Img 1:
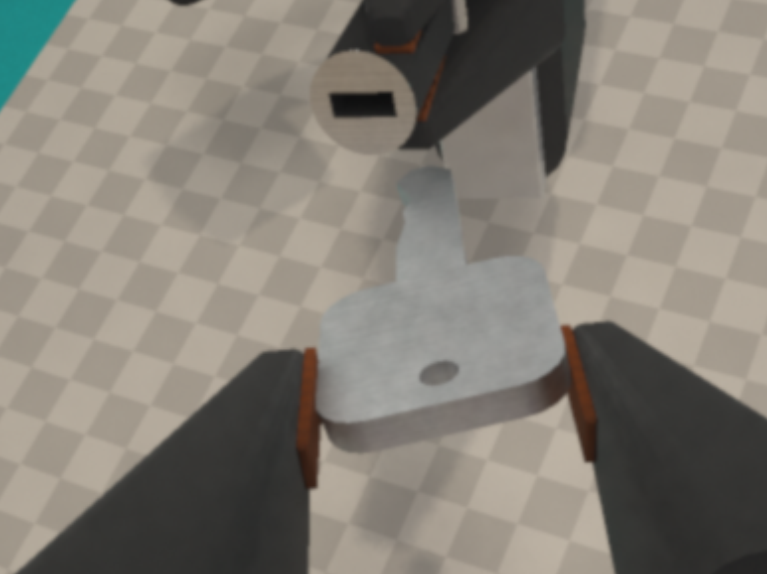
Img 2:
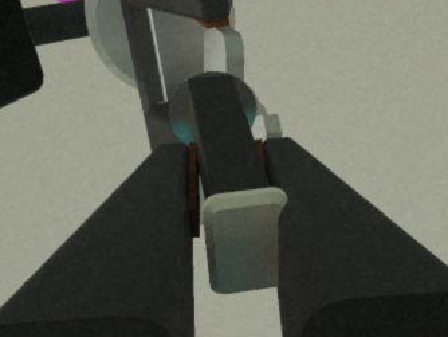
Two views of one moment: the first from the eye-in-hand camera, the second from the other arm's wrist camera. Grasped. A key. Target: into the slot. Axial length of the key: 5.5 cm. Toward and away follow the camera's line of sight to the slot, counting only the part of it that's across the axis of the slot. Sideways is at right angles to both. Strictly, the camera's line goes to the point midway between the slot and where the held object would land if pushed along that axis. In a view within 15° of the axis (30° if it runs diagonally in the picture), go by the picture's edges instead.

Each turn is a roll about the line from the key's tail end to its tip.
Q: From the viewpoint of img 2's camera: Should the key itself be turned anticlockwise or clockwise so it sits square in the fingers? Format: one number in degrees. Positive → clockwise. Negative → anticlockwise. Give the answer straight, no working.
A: -9.4
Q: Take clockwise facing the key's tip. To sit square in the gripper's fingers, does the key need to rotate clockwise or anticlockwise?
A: anticlockwise
